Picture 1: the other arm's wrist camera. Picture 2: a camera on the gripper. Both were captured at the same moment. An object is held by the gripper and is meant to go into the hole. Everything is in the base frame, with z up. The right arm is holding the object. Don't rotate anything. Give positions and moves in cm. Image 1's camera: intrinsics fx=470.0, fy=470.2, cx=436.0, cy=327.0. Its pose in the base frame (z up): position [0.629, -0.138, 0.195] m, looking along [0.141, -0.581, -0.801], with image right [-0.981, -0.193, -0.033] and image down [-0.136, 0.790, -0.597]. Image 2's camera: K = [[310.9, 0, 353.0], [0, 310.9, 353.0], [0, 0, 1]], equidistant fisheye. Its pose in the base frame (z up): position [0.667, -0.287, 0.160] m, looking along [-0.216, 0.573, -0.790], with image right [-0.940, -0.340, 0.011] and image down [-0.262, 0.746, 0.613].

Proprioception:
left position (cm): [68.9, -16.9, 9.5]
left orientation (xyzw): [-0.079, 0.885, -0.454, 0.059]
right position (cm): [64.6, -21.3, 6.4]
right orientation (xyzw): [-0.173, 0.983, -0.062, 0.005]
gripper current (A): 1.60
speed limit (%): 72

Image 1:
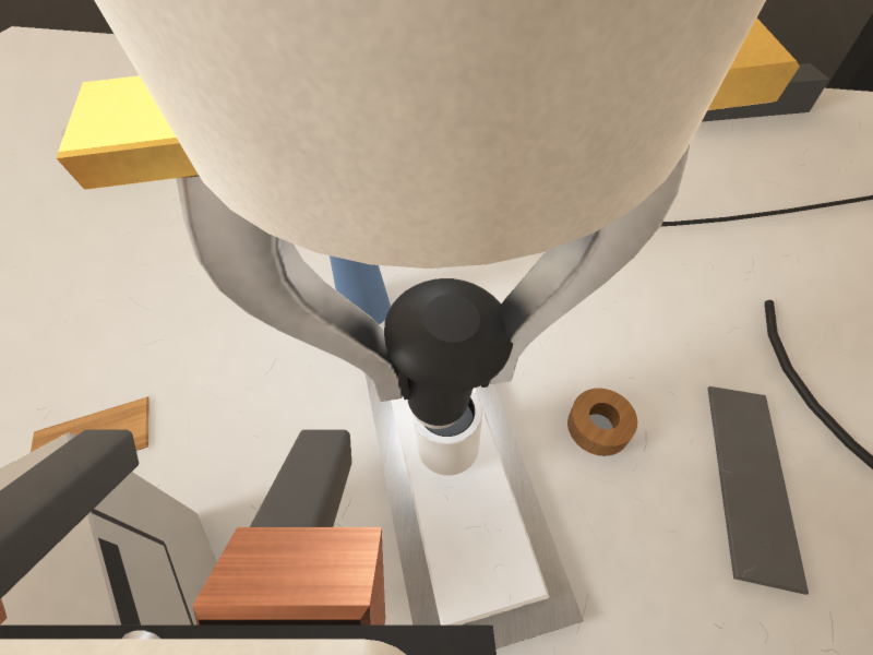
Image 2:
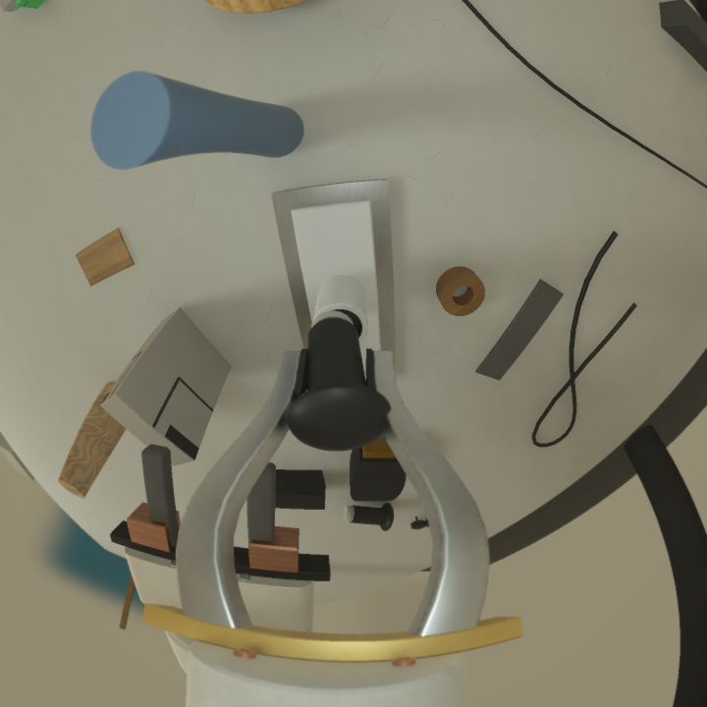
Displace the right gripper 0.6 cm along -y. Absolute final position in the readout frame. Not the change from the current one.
[64.6, -21.9, 6.4]

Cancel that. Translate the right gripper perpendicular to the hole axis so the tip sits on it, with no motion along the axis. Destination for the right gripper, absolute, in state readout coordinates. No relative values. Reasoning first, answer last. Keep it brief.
Now at [64.6, -21.3, 6.4]
Move by [-0.4, 0.1, 0.0]
x: 64.6 - 0.4 = 64.2
y: -21.3 + 0.1 = -21.2
z: 6.4 + 0.0 = 6.4
Answer: [64.2, -21.2, 6.4]
